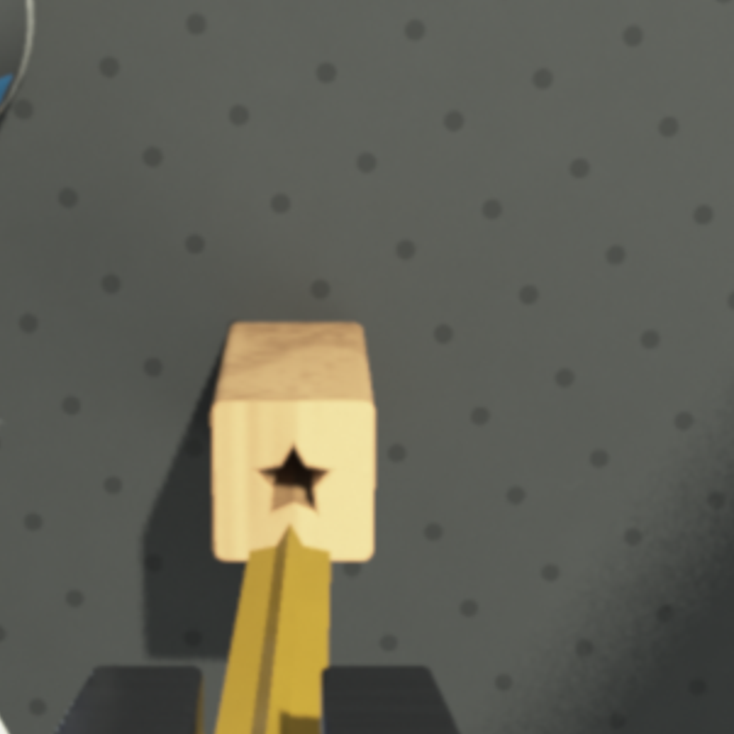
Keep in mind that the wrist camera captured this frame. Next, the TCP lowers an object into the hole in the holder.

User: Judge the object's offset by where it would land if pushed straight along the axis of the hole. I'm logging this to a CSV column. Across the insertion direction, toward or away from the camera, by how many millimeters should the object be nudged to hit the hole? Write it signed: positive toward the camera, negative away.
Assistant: -1.4
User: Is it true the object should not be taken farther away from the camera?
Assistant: No
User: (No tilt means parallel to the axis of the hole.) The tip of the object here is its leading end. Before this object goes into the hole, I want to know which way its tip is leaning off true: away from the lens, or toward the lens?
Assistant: Away from the lens
